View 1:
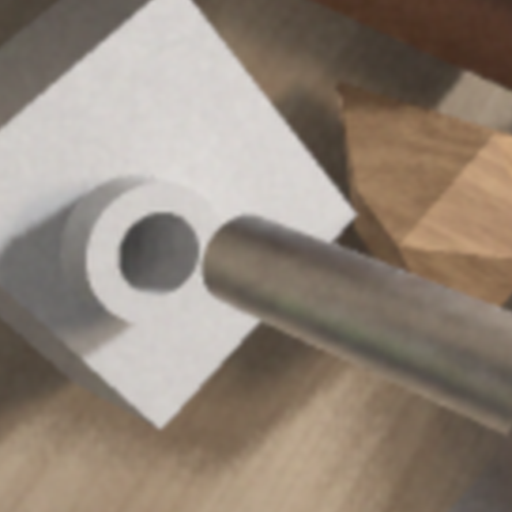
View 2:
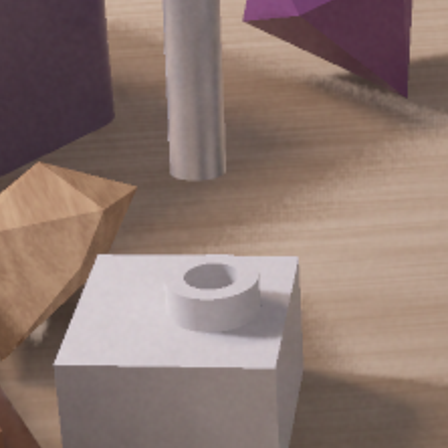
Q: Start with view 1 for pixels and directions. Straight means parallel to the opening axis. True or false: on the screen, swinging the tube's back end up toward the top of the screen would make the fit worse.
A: False

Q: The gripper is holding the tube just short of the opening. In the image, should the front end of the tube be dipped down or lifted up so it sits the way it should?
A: down

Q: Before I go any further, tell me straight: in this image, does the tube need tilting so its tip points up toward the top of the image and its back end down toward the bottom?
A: No

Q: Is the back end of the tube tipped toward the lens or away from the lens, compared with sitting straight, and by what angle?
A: Away from the lens, 6.9°

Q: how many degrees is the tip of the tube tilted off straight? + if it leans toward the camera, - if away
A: +6.9°

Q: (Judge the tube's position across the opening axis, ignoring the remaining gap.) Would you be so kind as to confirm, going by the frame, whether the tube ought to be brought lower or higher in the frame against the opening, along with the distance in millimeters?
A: Lower, 2.9 mm

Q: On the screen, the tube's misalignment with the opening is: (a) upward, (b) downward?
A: (a) upward

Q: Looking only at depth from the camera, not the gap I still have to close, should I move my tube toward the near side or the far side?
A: Toward the far side.

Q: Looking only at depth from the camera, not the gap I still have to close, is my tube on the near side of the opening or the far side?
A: It's on the near side.

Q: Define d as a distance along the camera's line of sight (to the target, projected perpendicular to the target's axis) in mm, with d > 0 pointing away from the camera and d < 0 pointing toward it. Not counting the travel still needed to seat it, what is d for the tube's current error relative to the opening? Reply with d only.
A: -4.9
